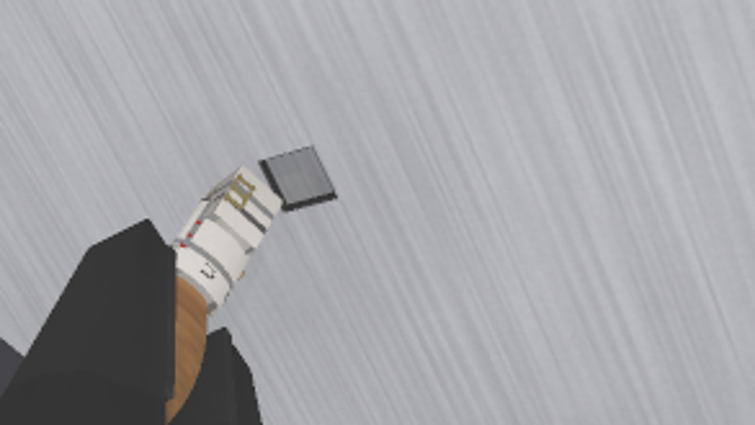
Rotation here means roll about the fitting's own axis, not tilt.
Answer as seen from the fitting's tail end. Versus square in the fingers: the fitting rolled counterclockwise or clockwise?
Counterclockwise

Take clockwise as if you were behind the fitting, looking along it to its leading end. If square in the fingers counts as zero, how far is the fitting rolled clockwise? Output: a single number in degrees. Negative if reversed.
-21.5

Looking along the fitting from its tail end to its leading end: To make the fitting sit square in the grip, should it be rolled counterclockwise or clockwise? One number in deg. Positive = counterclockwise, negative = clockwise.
-21.5

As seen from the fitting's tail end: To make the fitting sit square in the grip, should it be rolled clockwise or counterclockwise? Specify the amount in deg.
Clockwise, 21.5°
